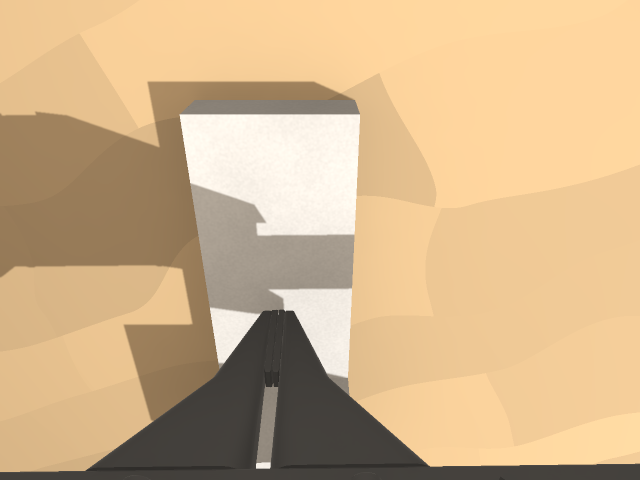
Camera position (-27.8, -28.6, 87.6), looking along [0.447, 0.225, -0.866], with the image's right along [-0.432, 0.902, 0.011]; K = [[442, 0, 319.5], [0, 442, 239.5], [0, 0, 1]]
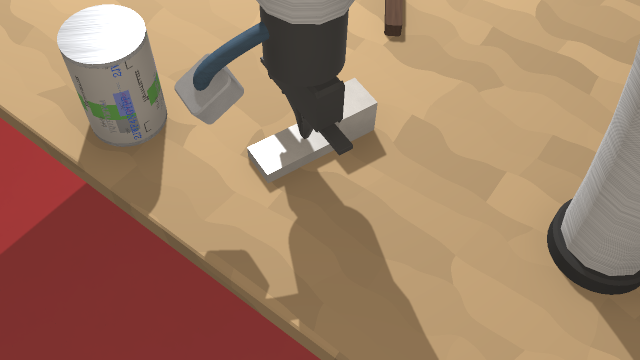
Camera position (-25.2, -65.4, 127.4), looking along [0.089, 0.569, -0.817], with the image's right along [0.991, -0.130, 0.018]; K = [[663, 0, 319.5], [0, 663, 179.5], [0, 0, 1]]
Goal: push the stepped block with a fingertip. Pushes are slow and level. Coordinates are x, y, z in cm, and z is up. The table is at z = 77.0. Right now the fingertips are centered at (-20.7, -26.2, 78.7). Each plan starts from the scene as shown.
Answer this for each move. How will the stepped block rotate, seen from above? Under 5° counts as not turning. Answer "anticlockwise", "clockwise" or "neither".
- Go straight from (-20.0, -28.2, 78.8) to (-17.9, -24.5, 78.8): neither
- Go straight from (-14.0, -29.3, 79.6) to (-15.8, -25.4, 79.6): anticlockwise
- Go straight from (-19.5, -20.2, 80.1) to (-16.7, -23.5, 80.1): clockwise
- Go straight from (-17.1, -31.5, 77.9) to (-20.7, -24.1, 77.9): clockwise
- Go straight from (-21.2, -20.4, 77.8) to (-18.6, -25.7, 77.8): anticlockwise
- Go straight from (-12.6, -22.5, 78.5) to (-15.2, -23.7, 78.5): neither
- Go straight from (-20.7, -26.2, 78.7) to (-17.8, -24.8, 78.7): neither
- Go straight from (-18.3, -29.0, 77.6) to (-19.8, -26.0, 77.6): clockwise
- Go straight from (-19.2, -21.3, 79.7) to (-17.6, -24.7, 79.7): clockwise
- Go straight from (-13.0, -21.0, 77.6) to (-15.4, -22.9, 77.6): neither
